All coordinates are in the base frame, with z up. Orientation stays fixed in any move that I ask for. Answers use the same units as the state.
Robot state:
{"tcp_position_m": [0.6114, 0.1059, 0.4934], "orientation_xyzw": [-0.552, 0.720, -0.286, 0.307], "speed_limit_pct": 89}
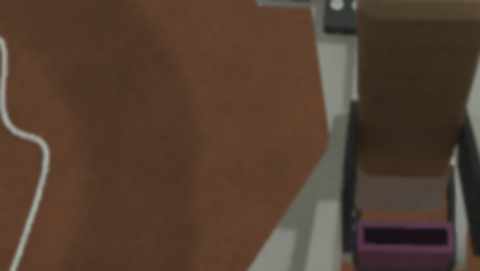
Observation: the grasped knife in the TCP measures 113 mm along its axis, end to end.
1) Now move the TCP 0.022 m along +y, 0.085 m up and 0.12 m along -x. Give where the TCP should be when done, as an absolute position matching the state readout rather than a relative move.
[0.4914, 0.1279, 0.5784]
